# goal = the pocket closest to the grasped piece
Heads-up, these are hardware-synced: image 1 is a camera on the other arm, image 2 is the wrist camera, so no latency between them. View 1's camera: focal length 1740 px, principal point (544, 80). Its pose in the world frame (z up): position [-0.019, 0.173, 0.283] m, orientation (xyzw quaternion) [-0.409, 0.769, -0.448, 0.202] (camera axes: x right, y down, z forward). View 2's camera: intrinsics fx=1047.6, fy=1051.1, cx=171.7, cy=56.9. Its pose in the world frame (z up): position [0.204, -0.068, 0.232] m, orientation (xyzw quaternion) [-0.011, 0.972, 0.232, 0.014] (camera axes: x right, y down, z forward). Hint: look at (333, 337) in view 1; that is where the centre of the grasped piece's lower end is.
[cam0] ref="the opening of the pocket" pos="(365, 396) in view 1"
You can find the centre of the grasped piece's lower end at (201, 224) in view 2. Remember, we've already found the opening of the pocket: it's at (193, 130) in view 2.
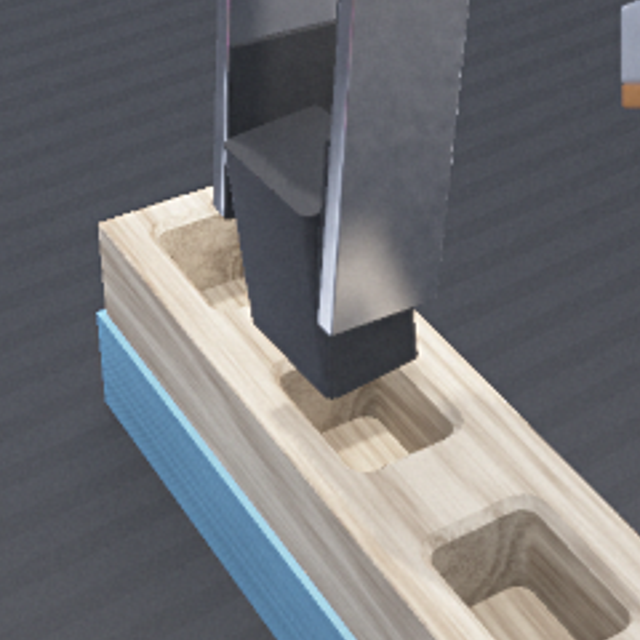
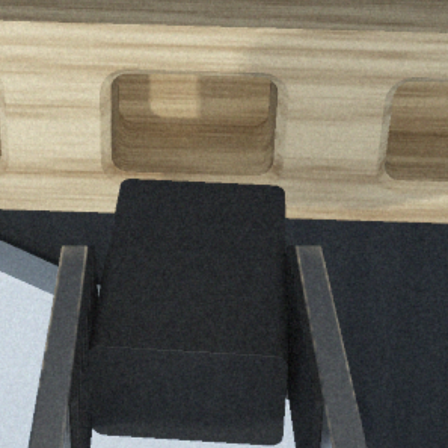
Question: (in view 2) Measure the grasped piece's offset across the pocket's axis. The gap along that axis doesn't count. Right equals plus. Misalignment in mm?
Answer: 2.0 mm

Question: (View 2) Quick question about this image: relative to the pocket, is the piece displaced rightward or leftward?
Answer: It's displaced rightward.

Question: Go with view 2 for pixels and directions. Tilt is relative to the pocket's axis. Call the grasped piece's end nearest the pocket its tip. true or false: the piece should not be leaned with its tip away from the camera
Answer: false

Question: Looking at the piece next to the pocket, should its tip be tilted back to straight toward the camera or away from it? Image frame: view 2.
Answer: Its tip should be tilted back away from the camera.

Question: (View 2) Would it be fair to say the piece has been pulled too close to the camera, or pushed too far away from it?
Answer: pushed

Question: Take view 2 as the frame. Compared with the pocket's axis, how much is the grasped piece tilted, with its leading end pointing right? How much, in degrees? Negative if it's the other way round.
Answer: +2.7

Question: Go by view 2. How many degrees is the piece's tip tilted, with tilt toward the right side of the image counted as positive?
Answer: 2.7°

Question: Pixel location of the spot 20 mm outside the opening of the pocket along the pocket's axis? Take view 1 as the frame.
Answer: (365, 316)

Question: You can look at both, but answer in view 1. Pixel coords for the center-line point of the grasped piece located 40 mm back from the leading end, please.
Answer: (310, 160)

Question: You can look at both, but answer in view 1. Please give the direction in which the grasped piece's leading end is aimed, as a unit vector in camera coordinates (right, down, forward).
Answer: [0.04, 0.85, 0.52]

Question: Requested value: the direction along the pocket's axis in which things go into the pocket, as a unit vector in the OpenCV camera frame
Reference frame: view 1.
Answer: [-0.06, 0.85, 0.52]

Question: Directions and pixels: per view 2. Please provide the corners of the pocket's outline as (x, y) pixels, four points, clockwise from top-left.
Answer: (109, 77), (279, 82), (272, 181), (110, 176)

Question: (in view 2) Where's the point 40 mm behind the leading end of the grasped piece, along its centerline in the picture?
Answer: (187, 395)

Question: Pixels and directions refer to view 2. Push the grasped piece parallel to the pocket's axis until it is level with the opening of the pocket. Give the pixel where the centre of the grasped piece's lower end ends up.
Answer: (202, 165)

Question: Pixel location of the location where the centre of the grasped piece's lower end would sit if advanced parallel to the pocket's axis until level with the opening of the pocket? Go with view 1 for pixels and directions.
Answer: (334, 418)

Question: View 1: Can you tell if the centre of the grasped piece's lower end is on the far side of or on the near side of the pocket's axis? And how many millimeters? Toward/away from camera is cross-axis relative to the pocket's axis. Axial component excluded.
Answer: Near side, 5.9 mm

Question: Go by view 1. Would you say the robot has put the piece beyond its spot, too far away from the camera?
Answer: No
